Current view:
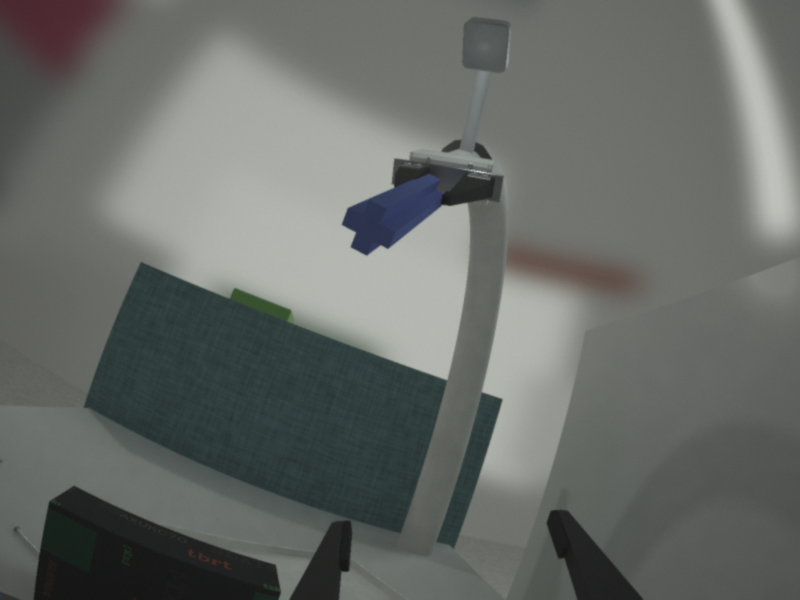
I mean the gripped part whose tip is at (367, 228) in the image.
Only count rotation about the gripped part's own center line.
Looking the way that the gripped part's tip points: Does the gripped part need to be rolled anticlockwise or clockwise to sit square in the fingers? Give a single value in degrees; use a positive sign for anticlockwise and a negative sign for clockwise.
-17
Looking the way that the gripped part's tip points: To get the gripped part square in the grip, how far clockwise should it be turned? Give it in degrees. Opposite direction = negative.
17
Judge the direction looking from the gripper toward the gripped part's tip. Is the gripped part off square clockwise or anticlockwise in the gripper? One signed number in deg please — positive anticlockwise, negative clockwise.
17
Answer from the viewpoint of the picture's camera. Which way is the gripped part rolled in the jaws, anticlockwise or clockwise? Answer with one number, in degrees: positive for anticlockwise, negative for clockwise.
-17
